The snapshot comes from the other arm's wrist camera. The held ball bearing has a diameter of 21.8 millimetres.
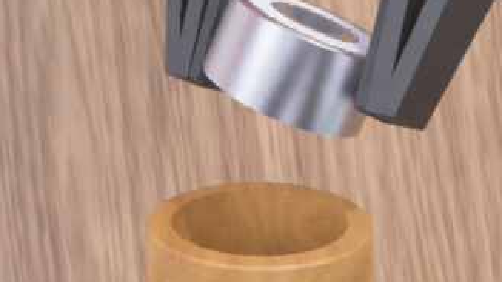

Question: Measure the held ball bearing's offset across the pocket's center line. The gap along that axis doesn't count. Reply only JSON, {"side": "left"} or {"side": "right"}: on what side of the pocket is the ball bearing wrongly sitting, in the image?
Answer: {"side": "right"}

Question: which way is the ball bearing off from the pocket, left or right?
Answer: right

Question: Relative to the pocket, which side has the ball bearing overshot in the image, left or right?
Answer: Right

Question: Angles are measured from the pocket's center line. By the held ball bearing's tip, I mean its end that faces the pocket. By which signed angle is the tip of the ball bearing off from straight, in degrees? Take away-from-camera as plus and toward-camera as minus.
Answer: +2°

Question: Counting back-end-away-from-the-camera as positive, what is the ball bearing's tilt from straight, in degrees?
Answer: -2 degrees

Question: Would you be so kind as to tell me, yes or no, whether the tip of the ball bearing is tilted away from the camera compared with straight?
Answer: Yes

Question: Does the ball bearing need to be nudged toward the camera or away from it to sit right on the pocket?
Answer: Toward it

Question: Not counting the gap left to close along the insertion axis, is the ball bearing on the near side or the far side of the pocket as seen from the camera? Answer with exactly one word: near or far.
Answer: far

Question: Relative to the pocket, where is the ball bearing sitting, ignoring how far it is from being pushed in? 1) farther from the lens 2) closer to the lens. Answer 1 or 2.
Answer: 1

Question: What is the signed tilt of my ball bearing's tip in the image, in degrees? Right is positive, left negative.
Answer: -22°

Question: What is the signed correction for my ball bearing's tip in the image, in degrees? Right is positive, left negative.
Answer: 22°

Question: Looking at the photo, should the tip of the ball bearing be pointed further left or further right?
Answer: It should be pointed further right.
